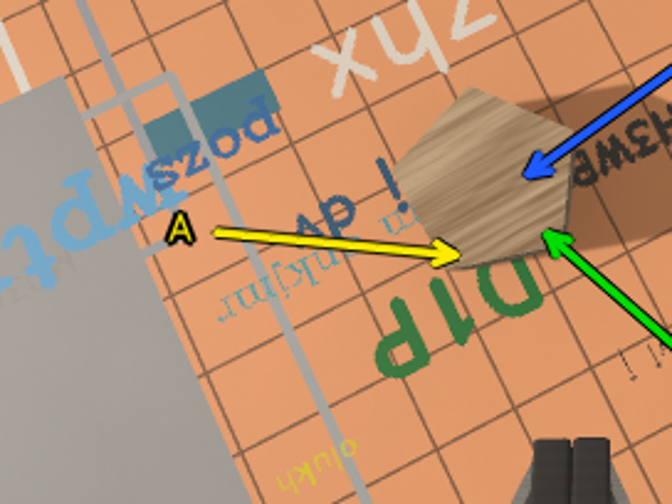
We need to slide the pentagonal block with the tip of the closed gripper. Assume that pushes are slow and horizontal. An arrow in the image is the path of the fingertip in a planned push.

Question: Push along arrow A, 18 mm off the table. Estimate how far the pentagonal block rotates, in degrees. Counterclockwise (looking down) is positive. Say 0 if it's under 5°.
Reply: 25
